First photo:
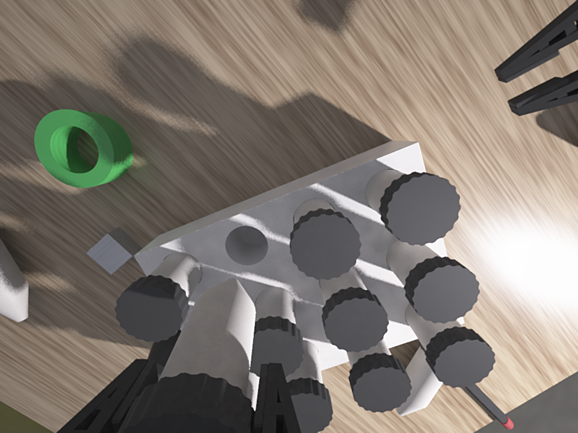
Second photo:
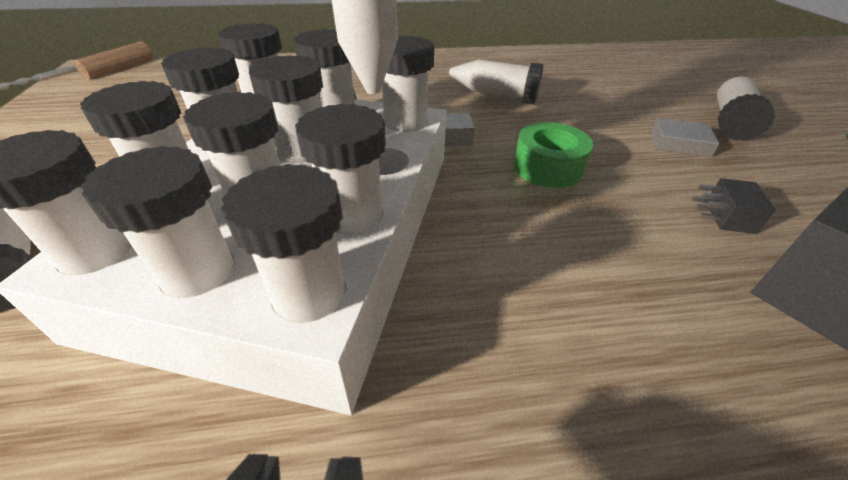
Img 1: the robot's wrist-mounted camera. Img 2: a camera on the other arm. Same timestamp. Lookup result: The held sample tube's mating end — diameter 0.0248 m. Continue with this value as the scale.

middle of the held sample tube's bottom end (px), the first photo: (232, 283)
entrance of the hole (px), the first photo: (246, 246)
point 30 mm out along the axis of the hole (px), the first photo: (238, 270)
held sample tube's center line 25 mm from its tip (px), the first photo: (223, 317)
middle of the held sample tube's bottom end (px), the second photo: (373, 91)
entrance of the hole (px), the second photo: (383, 160)
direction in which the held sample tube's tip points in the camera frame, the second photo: [0.01, 0.71, 0.70]
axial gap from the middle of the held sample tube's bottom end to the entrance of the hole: 33.1 mm
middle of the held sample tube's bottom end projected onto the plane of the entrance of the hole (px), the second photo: (378, 155)
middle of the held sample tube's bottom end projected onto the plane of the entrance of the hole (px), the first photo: (242, 254)
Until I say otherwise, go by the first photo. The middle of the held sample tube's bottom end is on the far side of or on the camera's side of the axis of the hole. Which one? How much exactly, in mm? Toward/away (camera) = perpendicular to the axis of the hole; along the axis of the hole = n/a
6.0 mm to the far side
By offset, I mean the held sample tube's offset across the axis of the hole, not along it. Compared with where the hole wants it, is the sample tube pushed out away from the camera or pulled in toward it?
Pushed out
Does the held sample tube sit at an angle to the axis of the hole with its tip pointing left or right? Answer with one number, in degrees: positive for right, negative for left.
-2.0
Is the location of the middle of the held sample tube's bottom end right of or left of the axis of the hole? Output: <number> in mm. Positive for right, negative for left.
-0.6
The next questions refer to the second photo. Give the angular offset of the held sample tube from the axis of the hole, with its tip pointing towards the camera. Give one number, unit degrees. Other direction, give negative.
-1.4
